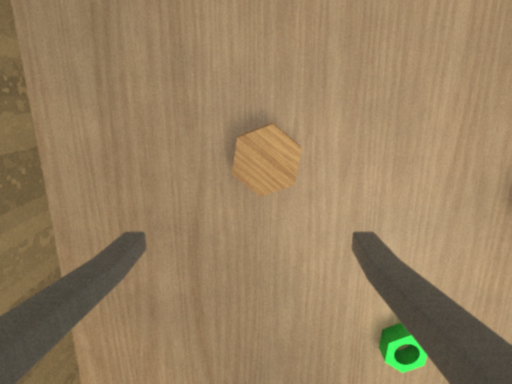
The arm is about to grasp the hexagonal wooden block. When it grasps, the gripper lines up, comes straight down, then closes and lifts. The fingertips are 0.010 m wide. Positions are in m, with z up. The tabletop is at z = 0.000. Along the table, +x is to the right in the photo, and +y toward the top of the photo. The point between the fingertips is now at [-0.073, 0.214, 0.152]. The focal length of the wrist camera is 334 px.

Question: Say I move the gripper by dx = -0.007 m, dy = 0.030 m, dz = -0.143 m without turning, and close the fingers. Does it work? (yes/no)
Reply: no

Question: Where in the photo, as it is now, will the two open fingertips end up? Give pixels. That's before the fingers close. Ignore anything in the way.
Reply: [193, 137] and [305, 135]

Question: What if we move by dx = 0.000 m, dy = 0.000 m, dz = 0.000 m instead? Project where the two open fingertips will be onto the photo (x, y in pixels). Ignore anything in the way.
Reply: [145, 241] and [351, 241]

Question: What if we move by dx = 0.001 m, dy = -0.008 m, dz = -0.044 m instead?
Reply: [175, 222] and [334, 221]

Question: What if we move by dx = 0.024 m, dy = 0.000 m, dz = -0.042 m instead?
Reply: [212, 211] and [376, 210]

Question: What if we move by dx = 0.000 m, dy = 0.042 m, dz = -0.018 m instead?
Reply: [150, 144] and [350, 142]
